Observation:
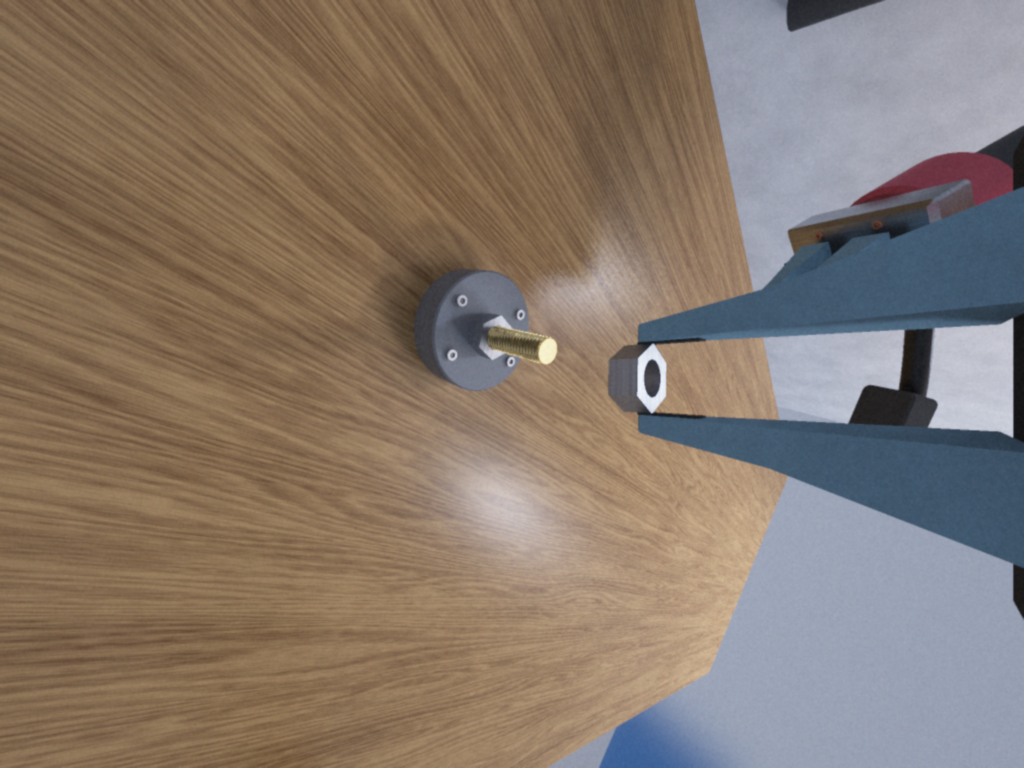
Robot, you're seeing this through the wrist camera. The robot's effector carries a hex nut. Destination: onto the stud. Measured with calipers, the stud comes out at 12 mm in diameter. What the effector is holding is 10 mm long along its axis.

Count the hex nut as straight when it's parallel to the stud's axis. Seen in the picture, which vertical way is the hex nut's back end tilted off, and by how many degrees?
Up, 14°

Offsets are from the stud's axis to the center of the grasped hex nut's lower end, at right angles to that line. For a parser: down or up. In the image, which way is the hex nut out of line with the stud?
down

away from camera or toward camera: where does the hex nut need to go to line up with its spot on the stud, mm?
away from camera, 6.4 mm

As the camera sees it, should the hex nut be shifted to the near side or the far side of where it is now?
the far side
